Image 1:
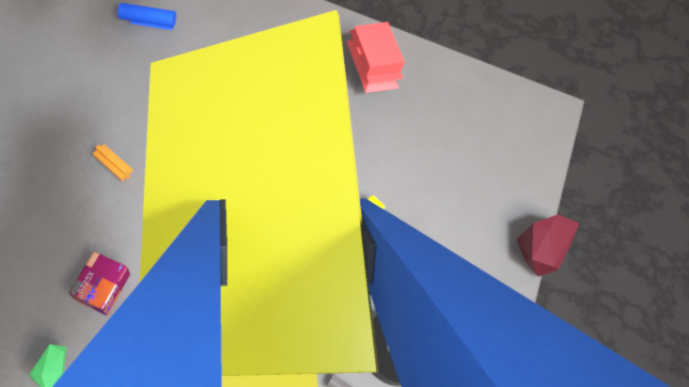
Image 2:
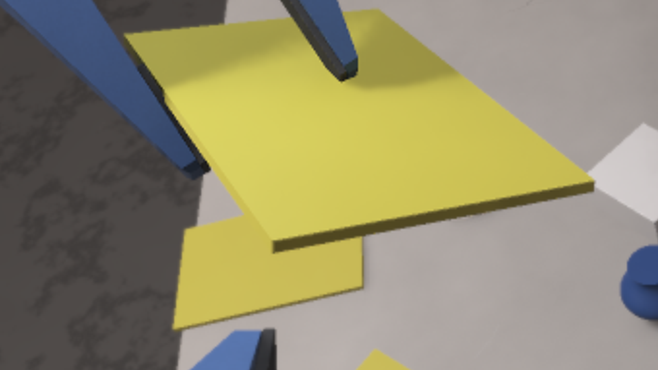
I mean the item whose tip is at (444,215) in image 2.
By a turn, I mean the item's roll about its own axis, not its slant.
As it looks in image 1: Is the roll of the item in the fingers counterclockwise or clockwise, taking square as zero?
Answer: counterclockwise
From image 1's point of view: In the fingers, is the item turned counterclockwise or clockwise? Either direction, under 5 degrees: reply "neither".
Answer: counterclockwise
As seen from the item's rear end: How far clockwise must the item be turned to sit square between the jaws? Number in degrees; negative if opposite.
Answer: 27.4
